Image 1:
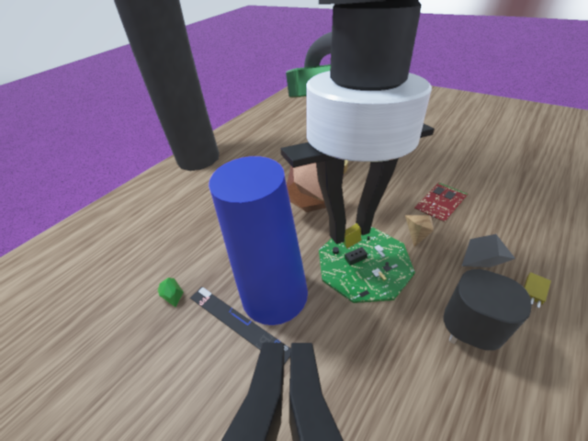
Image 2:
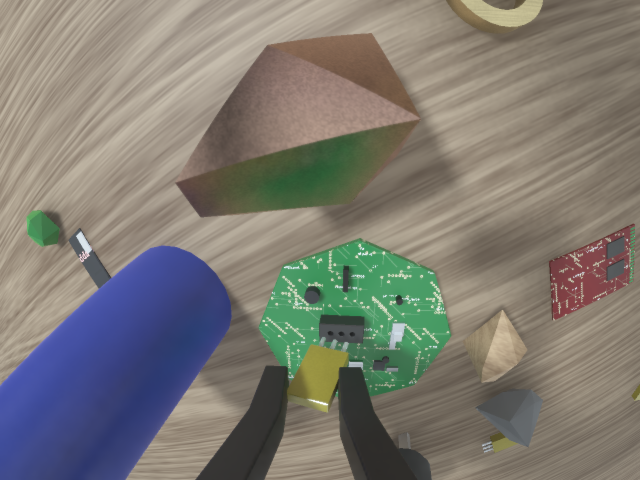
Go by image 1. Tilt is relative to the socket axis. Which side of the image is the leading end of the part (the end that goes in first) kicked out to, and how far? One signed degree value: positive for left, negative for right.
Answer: -5°

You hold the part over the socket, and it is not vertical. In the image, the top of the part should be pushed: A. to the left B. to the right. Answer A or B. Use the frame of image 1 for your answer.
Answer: B

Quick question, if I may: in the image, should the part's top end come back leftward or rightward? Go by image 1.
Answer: It should come back 5° rightward.

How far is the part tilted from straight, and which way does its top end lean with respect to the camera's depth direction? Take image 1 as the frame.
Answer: 16 degrees, top end toward the camera

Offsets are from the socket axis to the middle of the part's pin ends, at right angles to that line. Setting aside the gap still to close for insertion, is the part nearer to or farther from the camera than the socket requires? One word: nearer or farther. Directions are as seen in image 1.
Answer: farther

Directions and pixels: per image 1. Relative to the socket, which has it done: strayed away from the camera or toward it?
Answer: away

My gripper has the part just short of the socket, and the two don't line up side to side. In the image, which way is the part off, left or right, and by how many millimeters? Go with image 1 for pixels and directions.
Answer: Left, 4 mm

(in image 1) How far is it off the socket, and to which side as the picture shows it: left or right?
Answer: 4 mm to the left

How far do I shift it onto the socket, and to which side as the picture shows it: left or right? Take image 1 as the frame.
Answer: 4 mm to the right
